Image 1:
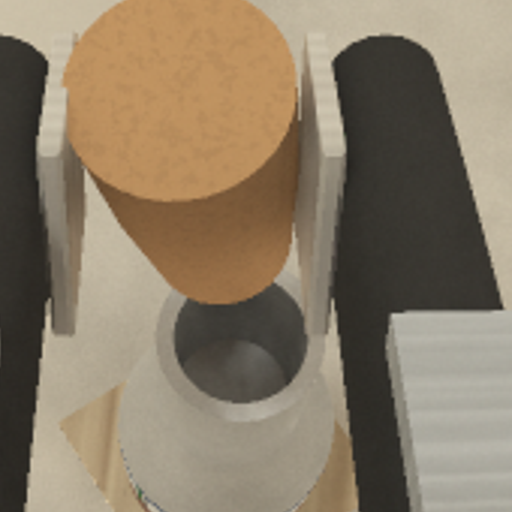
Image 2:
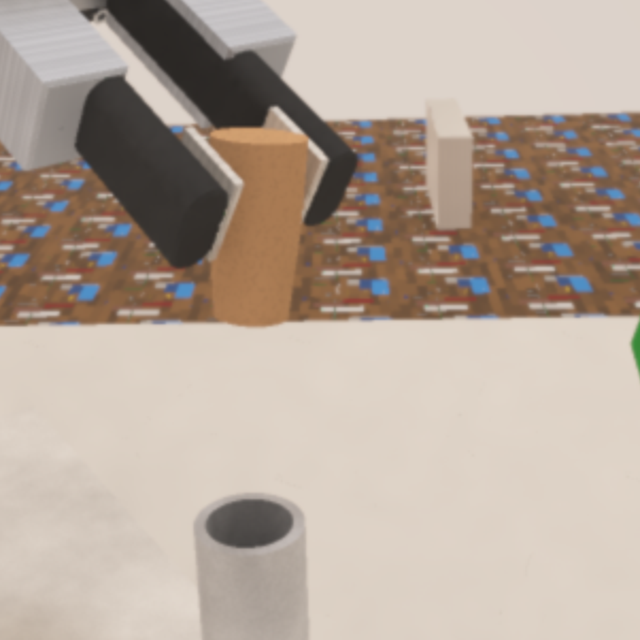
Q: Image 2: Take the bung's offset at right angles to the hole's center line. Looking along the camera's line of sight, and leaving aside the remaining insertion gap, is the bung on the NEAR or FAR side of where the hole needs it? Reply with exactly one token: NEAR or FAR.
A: FAR
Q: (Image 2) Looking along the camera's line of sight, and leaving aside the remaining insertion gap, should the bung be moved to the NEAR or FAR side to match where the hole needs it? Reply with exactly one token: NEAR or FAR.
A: NEAR
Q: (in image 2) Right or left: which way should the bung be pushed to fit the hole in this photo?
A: It should be pushed to the left.
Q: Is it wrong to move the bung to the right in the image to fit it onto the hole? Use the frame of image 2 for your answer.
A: Yes
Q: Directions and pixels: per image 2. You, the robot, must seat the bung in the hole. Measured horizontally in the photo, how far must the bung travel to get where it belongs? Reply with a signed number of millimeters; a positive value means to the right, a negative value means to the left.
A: -3 mm
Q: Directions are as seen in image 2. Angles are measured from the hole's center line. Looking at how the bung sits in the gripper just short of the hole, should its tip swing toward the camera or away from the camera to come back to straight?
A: Its tip should swing 5° away from the camera.
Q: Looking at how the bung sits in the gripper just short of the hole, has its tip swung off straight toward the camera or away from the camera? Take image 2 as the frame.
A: Its tip has swung 5° toward the camera.
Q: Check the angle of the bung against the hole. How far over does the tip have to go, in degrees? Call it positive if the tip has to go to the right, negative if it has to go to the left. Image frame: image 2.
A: +5°
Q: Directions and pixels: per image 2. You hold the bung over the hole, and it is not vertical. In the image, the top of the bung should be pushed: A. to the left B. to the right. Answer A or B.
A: A
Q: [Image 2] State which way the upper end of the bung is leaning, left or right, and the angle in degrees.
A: Right, 5 degrees
